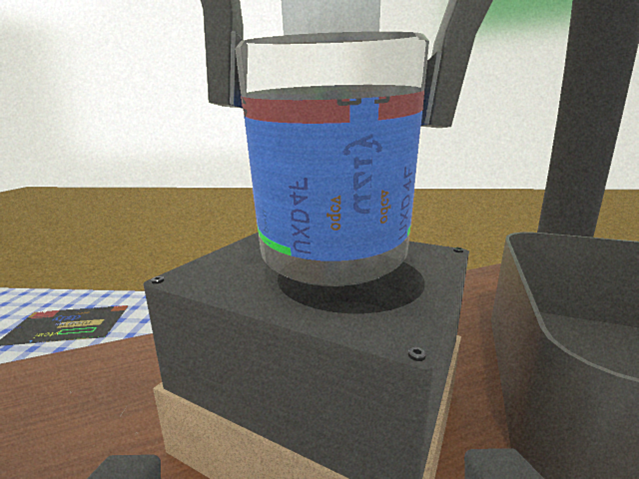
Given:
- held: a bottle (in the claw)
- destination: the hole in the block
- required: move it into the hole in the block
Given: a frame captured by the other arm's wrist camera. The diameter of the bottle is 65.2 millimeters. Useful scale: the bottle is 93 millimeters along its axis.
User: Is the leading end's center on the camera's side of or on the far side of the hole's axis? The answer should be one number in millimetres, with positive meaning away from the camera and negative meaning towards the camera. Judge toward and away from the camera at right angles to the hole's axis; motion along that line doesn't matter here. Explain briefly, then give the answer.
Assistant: Leading end at [333, 247], hole at [350, 276]
Gap along the axis ≈ 15.5 mm
Pushed straight in, it lands at [333, 278]
Its miss has a component of 2.7 px towards the camera
Scale that way ≈ 0.9 px/mm
Offset = 2.7 / 0.9 = 3.0 mm
=> -3.0
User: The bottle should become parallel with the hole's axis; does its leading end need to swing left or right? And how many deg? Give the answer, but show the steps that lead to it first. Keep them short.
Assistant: Leading end at [333, 247]
50 mm back along its center line: [332, 133]
If it were straight, that would be at [334, 131]
The difference has a component of 1.8 px left
At about 2.53 px/mm, that's 1.8 / 2.53 = 0.7 mm
Its upper end leans asin(0.7 / 50) = 1° that way, so its leading end points right
=> left, 1 deg
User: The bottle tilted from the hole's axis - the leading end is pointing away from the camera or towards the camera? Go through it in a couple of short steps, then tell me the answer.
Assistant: If it were straight, the bottle would be seen about 70° from end-on
It's seen about 61° from end-on
Its upper end leans 70 - 61 = 9° towards the camera, so its leading end points away from the camera
=> away
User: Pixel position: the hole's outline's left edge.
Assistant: [278, 274]
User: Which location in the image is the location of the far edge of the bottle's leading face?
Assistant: [335, 219]
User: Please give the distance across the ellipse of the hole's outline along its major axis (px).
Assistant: 147 px
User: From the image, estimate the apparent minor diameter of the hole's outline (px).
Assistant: 63 px
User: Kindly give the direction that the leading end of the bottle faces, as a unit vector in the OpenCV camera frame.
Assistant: [0.03, 0.88, 0.46]
